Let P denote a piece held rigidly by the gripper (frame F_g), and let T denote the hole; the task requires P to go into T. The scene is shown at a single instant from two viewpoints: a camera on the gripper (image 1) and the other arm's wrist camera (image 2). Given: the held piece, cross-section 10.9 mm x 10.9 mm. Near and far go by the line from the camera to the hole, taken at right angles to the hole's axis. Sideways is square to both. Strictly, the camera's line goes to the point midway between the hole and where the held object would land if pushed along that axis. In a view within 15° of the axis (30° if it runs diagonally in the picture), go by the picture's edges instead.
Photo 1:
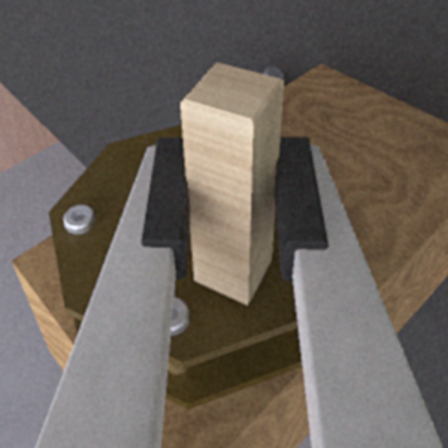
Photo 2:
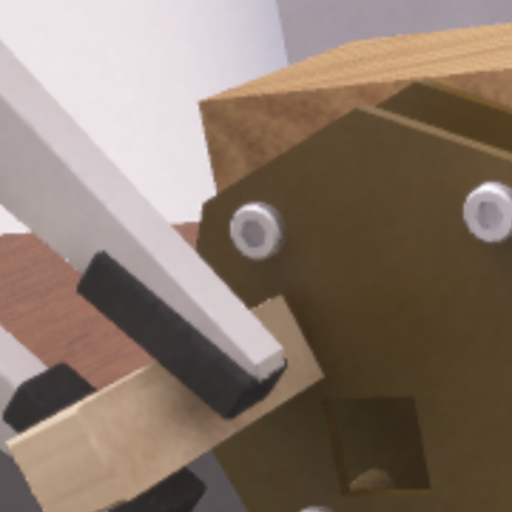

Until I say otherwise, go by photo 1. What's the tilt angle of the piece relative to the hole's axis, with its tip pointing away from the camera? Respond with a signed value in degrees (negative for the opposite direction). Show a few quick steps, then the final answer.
If it were straight, the piece would be seen about 35° from end-on
It's seen about 35° from end-on
Its rear end leans 35 - 35 = 0°
Answer: 0
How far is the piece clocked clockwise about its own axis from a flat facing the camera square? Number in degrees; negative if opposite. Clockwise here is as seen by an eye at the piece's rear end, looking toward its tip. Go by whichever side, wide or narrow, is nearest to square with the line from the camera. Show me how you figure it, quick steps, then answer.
Across its tip, its midline runs from (210, 261) to (257, 282)
Square to the camera, that would run from (207, 270) to (260, 272)
So it's rolled about 26° clockwise
Answer: +26
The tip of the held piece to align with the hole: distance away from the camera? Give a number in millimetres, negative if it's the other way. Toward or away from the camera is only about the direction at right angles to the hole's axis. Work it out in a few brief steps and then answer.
Photo 1: tip at (233, 271), hole at (239, 207)
Photo 2: tip at (270, 350), hole at (377, 447)
Let g be the gap along the axis, d the offset away from photo 1's camera, and s the offset to the right in photo 1
s ≈ -1.2 mm
In photo 1 it looks -12.0 mm out along the axis: 0.66 g + 0.75 d + 0.01 s = -12.0
In photo 2 it looks -16.8 mm across the axis (down is positive): 0.97 d + 0.26 s = -16.8
Solving: g = 1.2 mm, d = -17.0 mm
Answer: +17.0
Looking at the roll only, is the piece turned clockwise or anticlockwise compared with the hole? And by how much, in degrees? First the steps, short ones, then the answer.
Across its tip, its midline runs from (210, 261) to (257, 282)
Matched to the hole, that would run from (215, 255) to (252, 288)
So it's rolled about 20° anticlockwise
Answer: anticlockwise, 20°
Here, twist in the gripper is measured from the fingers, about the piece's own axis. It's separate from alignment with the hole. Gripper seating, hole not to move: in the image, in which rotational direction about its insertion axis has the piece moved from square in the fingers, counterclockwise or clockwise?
Clockwise
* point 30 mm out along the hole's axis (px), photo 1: (238, 96)
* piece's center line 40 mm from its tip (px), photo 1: (233, 106)
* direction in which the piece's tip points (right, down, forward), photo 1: [0.06, 0.79, 0.61]
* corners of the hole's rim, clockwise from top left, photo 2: (322, 399), (414, 395), (432, 495), (341, 496)
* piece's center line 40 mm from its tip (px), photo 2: (82, 462)
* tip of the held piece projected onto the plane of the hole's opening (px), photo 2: (275, 347)
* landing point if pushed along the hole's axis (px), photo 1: (233, 275)
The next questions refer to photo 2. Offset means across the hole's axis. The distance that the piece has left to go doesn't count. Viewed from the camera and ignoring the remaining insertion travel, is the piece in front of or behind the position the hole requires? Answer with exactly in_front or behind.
behind
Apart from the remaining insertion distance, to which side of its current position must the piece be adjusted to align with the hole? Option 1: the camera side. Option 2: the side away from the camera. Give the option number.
1
